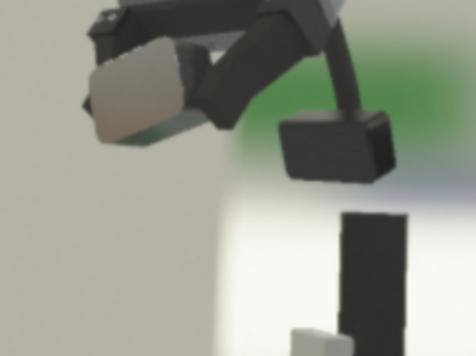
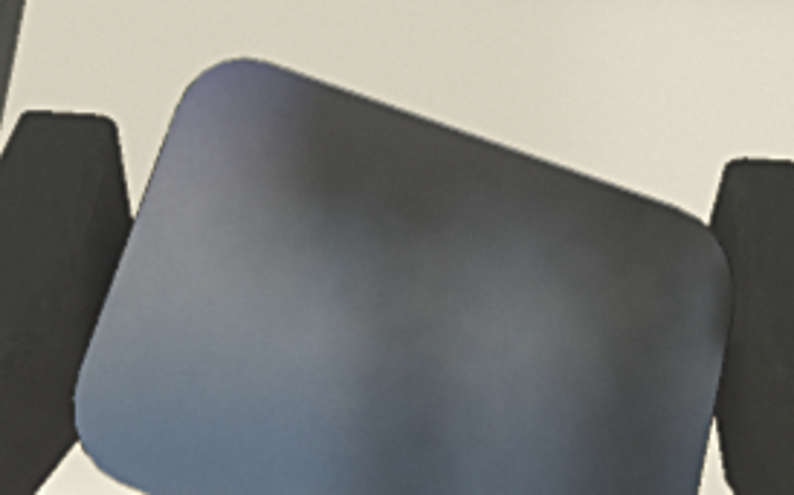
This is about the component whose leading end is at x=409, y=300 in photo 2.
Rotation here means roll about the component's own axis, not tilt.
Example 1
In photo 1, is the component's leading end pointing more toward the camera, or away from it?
Toward
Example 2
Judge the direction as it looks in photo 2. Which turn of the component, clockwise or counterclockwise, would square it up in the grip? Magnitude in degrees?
Counterclockwise, 14.7 degrees
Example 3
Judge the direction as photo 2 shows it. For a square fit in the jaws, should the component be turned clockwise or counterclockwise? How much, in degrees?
Counterclockwise, 14.7 degrees
